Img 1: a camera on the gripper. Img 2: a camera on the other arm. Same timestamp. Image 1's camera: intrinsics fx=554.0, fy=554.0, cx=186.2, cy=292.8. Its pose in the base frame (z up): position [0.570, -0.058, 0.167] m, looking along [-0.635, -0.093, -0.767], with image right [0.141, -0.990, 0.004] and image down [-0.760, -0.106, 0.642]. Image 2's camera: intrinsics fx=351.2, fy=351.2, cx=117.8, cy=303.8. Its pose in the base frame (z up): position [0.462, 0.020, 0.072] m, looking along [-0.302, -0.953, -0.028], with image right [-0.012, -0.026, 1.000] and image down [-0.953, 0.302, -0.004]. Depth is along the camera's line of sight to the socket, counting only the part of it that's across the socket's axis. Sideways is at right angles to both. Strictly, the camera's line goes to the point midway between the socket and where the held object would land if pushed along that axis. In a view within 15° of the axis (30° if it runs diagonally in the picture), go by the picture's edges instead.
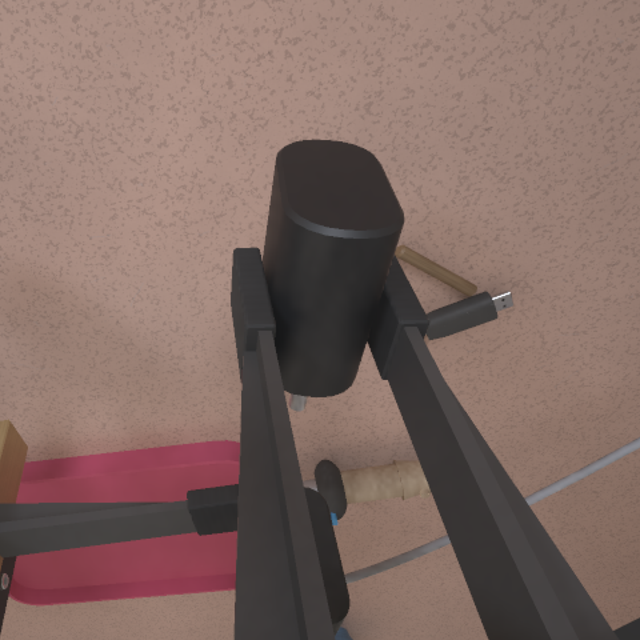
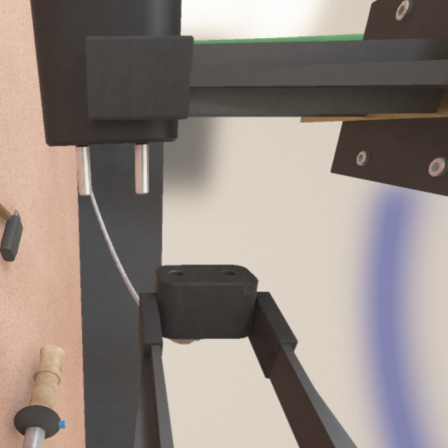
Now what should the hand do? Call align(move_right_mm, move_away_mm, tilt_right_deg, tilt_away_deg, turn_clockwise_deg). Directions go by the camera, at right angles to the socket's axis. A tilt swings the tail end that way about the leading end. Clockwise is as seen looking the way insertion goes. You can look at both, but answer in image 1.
align(12.2, -29.7, 1, -1, -5)

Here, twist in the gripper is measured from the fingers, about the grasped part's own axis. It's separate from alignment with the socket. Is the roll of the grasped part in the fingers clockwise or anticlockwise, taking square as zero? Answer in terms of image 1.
clockwise
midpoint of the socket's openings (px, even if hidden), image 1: (298, 544)
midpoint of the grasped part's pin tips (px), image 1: (293, 378)
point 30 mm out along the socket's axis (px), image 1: (319, 481)
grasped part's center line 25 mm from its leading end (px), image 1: (308, 307)
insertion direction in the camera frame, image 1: [-0.03, 0.76, 0.65]
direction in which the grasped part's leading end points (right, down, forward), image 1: [-0.02, 0.78, 0.63]
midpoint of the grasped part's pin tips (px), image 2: (113, 194)
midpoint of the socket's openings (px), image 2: (202, 272)
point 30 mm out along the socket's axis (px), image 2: (210, 186)
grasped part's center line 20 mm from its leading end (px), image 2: (111, 126)
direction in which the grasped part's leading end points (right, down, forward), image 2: [0.04, 0.91, 0.41]
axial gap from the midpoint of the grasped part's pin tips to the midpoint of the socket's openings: 28 mm
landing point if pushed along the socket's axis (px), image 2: (114, 273)
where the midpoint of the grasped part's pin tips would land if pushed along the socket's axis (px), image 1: (279, 439)
